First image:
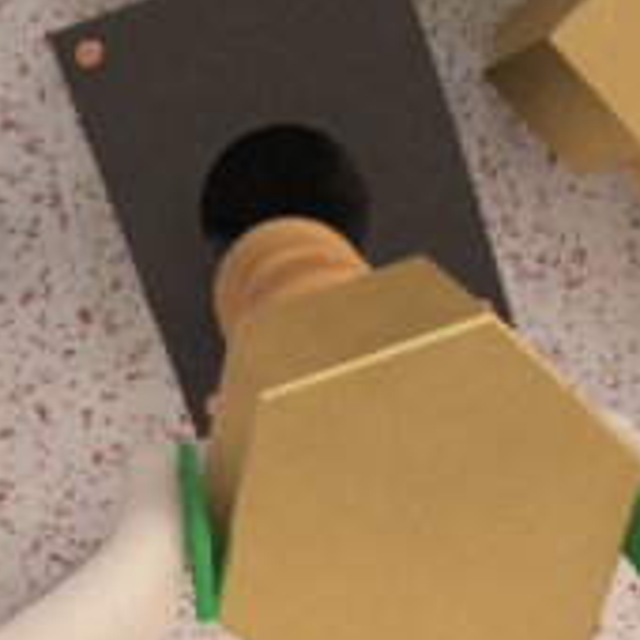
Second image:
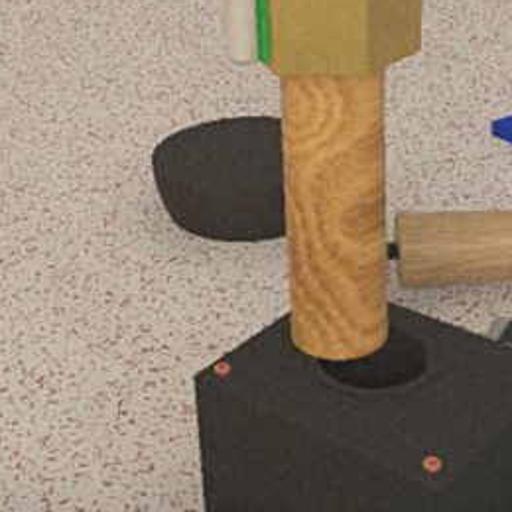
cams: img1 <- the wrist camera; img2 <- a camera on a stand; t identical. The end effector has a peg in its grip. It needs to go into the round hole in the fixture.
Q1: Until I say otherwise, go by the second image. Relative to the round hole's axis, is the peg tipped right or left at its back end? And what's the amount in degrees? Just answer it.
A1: 0.0 degrees
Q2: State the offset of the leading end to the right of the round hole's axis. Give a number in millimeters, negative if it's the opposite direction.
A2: -9
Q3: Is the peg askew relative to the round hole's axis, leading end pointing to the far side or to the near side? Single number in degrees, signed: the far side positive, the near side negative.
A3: 0.0
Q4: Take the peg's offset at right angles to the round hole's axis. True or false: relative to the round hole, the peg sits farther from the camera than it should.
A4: True
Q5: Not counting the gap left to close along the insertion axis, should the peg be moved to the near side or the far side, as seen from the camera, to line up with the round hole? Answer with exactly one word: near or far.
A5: near
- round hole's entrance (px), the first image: (285, 209)
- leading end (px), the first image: (290, 294)
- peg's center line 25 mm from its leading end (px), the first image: (310, 327)
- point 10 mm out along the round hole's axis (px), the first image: (293, 218)
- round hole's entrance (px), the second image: (373, 356)
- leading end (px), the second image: (339, 332)
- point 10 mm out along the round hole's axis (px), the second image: (372, 323)
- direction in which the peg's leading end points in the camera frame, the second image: [0.04, 0.93, 0.37]
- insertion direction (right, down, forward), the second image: [0.04, 0.93, 0.37]
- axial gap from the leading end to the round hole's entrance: 0 mm
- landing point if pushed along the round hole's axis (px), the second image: (339, 332)
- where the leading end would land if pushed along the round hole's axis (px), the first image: (290, 293)
